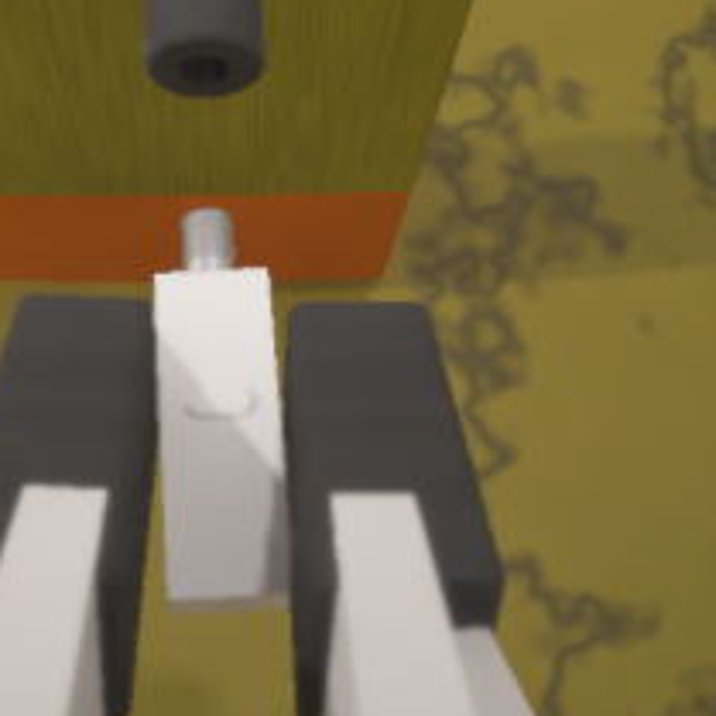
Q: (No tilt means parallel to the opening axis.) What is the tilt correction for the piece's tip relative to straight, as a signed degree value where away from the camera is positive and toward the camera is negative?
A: -2°

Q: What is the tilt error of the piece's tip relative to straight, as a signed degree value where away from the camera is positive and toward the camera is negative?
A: +2°

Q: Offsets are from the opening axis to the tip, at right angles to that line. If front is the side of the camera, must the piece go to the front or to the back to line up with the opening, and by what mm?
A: To the front, 1.2 mm.

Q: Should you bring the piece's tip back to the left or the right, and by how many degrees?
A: The right, 2°

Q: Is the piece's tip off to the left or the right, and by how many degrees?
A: The left, 2°

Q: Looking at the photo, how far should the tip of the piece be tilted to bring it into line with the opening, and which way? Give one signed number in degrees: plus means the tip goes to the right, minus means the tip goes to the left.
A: 2°
